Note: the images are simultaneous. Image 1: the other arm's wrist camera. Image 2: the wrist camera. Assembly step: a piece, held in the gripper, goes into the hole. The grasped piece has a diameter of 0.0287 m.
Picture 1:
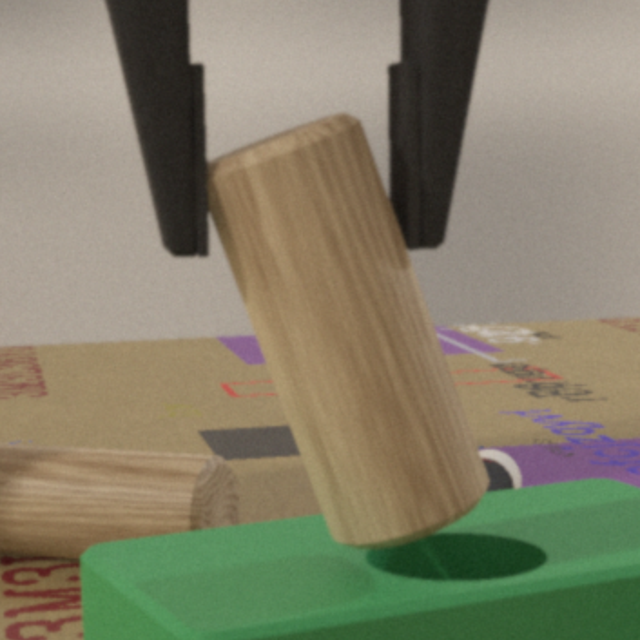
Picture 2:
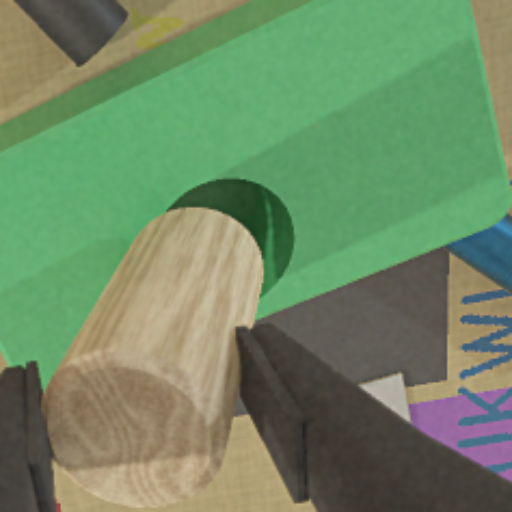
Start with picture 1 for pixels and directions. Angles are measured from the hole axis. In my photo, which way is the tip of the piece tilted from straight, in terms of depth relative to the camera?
Away from the camera

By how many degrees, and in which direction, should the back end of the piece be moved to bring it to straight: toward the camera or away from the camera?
5°, away from the camera

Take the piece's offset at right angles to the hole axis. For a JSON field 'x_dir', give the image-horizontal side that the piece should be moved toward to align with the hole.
right

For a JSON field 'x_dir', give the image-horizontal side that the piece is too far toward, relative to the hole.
left

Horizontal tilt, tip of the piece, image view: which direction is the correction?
Left

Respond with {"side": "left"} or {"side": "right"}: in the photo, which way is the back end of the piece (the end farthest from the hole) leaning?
{"side": "left"}

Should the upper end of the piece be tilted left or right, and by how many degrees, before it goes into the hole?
Right, 19 degrees

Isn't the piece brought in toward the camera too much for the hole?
Yes

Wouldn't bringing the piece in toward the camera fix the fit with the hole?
No

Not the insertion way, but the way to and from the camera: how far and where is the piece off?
2 mm too close to the camera
